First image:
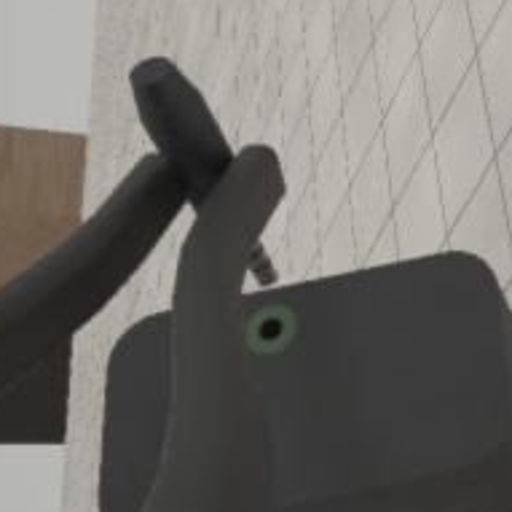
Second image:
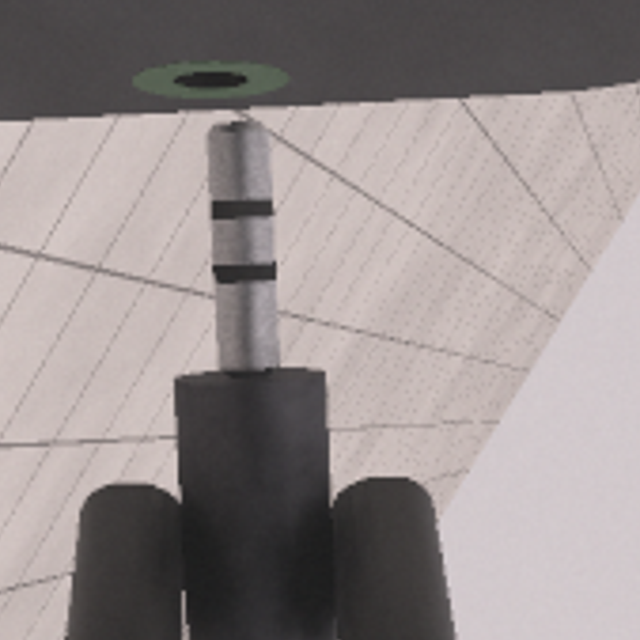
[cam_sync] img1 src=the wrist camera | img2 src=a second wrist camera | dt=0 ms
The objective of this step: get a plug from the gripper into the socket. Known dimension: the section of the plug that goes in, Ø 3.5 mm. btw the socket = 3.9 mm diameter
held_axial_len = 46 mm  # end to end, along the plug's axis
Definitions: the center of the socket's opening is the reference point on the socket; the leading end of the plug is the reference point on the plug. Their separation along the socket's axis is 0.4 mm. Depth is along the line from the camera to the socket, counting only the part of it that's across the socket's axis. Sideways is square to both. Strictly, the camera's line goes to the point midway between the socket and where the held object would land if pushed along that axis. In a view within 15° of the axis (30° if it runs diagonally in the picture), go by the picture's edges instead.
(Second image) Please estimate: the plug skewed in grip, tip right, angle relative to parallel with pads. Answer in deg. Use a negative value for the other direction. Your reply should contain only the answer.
-1
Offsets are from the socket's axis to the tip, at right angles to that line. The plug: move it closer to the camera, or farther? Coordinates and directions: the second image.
Closer
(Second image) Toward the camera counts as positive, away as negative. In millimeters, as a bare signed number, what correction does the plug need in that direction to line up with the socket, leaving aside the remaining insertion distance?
8.4
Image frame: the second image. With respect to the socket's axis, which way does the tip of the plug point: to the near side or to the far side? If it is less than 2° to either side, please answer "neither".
Near side
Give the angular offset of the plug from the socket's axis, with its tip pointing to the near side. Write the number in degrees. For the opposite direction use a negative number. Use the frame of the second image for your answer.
12
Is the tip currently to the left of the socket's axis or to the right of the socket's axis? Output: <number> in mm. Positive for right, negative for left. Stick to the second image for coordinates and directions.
1.4
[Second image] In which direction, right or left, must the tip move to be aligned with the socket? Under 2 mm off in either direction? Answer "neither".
neither
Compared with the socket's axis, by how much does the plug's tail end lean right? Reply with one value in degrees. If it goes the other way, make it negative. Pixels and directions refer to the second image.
1
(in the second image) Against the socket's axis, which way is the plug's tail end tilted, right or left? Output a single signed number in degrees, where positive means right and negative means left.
1
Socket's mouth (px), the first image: (270, 329)
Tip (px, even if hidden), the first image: (268, 280)
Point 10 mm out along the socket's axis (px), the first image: (247, 302)
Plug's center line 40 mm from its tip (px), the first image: (168, 103)
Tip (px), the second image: (237, 122)
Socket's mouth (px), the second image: (210, 79)
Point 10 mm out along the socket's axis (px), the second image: (215, 273)
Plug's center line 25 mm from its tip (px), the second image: (259, 568)
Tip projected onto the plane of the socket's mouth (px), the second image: (237, 114)
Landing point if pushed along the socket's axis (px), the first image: (269, 281)
